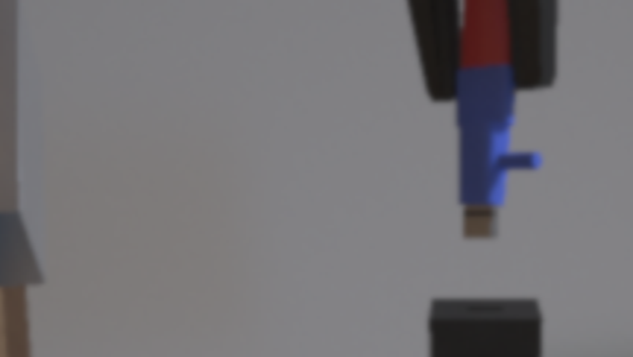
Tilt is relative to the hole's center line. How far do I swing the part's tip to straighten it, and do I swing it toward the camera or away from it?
12.1°, away from the camera

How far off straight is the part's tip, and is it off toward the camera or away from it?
12.1°, toward the camera

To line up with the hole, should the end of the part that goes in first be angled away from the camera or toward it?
away

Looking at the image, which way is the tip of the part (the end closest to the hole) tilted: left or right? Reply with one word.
left

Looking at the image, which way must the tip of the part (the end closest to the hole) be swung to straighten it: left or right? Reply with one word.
right

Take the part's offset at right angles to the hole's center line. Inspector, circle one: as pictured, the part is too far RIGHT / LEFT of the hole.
Left

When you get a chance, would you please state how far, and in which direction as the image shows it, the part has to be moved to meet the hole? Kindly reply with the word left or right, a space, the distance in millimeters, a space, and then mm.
right 0.8 mm

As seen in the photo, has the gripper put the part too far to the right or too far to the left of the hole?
It has put it too far to the left.
